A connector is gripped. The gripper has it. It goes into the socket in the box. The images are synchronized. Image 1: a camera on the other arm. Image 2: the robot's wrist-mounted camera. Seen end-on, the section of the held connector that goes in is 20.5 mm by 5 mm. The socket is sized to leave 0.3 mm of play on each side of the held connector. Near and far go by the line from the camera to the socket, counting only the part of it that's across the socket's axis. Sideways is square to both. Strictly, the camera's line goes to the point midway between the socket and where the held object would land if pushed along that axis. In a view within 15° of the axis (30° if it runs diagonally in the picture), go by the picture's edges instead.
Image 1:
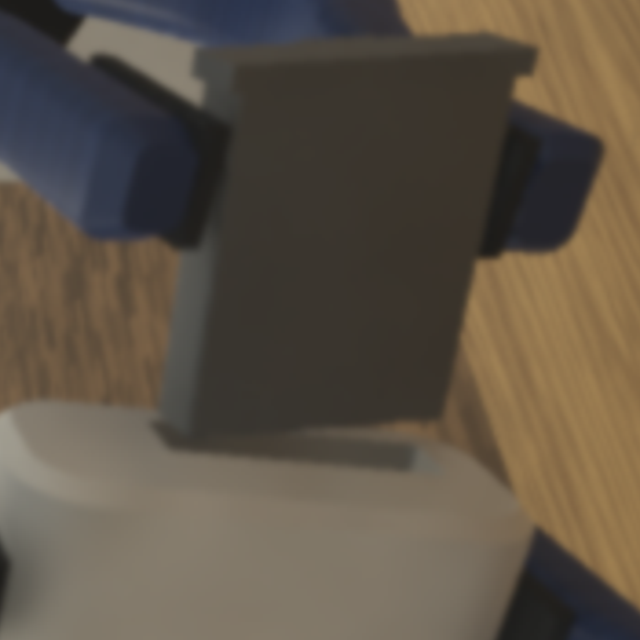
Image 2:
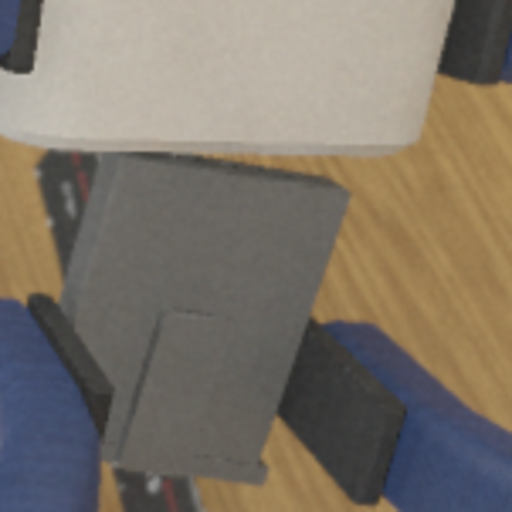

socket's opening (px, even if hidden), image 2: (235, 137)
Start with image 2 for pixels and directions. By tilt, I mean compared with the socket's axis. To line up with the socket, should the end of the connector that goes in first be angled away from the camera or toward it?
toward
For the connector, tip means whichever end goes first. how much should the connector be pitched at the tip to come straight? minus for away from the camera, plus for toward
+3°
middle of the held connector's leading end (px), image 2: (227, 165)
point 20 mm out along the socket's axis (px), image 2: (190, 349)
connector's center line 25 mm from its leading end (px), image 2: (146, 422)
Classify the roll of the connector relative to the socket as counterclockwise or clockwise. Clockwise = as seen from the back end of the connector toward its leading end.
counterclockwise
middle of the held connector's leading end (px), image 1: (298, 417)
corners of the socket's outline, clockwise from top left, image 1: (146, 419), (416, 443), (449, 475), (168, 450)
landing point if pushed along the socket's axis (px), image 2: (233, 138)
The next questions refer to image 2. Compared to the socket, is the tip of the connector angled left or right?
Right.
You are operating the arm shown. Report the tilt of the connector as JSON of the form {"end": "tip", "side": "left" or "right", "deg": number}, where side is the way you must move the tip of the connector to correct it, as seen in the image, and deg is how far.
{"end": "tip", "side": "left", "deg": 5}
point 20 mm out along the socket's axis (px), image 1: (368, 198)
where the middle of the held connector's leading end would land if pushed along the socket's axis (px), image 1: (290, 446)
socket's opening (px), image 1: (294, 447)
